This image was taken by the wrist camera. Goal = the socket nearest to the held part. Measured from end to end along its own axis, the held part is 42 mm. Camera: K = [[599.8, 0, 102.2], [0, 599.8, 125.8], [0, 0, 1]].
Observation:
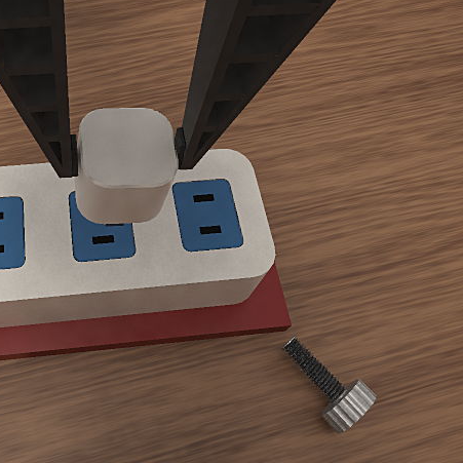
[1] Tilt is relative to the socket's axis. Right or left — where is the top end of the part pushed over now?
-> It is pushed over to the right.
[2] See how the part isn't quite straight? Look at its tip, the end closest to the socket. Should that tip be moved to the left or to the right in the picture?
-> Right
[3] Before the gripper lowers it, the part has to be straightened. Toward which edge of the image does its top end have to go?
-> Left
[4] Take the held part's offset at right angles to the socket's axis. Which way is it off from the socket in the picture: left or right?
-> Right
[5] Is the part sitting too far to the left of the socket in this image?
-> No
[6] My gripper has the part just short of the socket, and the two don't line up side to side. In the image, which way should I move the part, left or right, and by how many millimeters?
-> Left, 4 mm
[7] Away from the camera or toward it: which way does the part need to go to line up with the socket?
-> toward
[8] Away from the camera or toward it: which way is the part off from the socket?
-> away
